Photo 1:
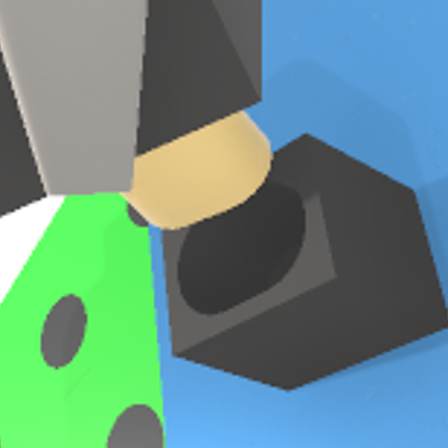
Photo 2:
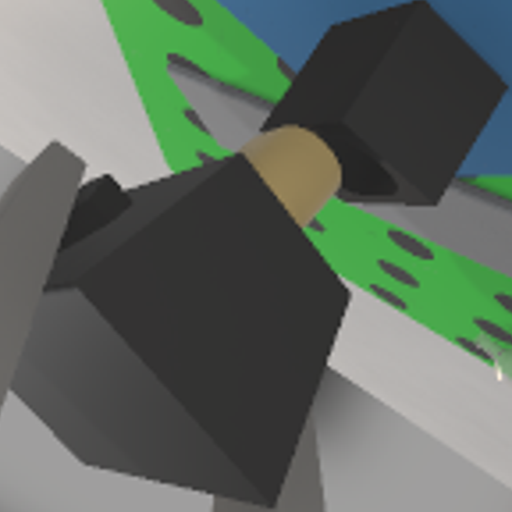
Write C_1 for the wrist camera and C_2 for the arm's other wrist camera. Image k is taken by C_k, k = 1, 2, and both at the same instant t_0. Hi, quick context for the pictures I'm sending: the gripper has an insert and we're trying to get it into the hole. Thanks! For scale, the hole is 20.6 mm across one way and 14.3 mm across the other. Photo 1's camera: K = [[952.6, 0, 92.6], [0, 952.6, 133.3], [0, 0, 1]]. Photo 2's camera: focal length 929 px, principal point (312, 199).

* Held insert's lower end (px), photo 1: (209, 182)
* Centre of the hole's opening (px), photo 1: (237, 246)
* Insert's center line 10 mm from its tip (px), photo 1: (160, 130)
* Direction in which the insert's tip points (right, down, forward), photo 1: [0.61, 0.62, 0.49]
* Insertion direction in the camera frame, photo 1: [0.77, 0.35, 0.53]
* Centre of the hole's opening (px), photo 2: (342, 166)
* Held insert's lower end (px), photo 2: (294, 162)
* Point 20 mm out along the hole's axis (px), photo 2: (268, 281)
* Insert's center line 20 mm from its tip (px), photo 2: (205, 258)
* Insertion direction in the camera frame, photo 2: [0.52, -0.81, 0.27]
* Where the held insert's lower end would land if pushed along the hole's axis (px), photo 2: (311, 137)
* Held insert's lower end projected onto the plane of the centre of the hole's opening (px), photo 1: (235, 194)
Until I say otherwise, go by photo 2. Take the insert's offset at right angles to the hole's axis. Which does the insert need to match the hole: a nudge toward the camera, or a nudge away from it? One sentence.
It needs a nudge away from the camera.
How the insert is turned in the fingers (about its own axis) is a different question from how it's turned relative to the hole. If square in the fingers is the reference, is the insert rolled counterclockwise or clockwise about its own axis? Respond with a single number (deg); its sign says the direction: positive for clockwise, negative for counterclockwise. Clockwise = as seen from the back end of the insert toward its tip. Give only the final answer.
1
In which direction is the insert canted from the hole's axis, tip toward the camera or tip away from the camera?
Away
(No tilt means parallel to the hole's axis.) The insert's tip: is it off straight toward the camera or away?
Away, by 16°.
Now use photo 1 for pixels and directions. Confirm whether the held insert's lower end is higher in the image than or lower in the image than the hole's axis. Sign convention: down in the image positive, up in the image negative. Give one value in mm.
-5.6
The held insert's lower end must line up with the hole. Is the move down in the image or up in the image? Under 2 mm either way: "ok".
Down
